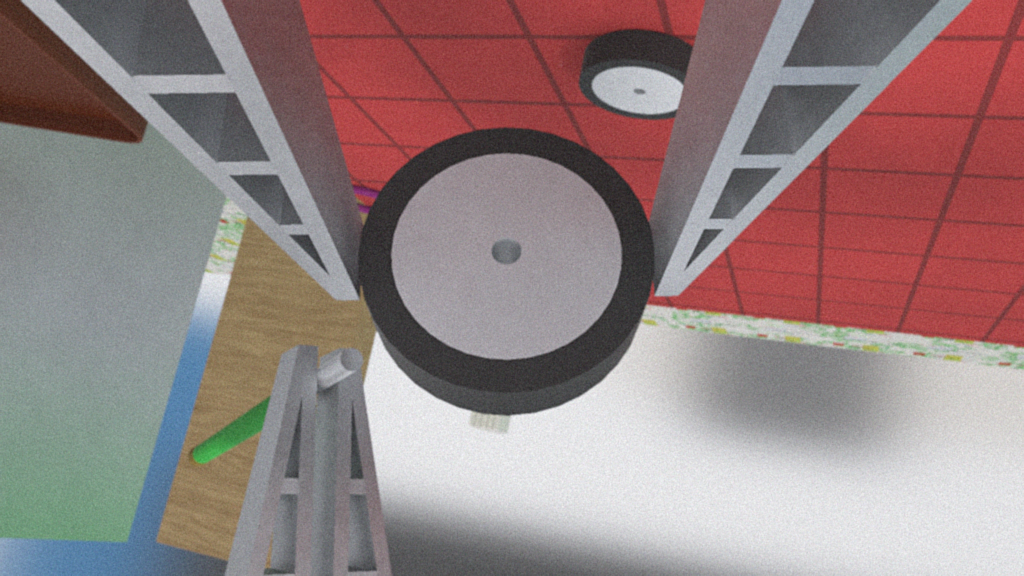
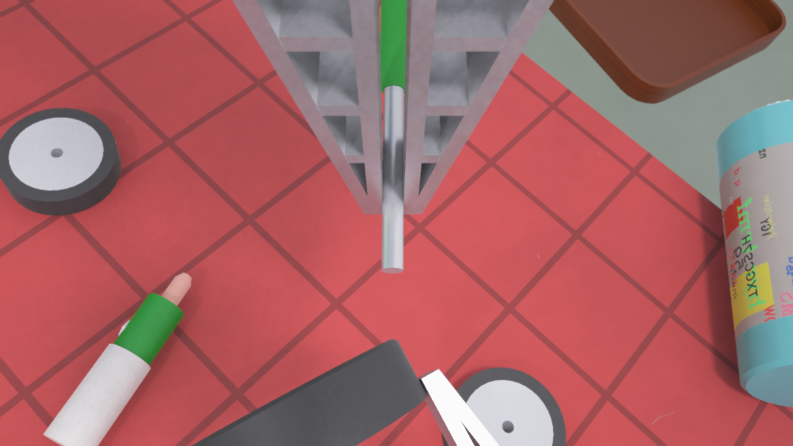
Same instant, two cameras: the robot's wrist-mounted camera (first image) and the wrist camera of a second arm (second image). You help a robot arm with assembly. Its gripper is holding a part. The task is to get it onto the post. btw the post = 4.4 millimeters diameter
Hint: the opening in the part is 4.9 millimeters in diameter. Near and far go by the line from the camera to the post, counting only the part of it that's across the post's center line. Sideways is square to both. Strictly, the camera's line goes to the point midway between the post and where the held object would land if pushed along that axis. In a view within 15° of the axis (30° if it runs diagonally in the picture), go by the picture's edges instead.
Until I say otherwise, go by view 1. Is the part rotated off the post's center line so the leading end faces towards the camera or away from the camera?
away
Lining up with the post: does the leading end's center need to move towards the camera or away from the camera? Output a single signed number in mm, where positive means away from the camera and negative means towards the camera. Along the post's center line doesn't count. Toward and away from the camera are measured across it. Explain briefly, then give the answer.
View 1: leading end at (506, 284), post at (351, 359)
View 2: leading end at (289, 394), post at (392, 270)
Let g be the gap along the axis, d the offset away from view 1's camera, and s the offset downward in view 1
s ≈ 2.9 mm
In view 1 it looks 29.6 mm out along the axis: 0.39 g + 0.92 d - 0.02 s = 29.6
In view 2 it looks 24.8 mm out along the axis: 0.97 g + 0.15 d - 0.21 s = 24.8
Solving: g = 22.7 mm, d = 22.6 mm
Answer: -22.6
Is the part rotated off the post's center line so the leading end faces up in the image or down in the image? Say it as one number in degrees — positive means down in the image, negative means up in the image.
22
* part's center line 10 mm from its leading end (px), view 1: (506, 259)
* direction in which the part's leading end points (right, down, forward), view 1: [0.00, 0.41, 0.91]
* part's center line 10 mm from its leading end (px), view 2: (312, 440)
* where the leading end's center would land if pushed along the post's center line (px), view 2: (296, 282)
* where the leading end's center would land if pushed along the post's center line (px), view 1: (451, 317)
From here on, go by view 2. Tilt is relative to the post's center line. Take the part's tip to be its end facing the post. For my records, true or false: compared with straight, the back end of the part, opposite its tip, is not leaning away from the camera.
False
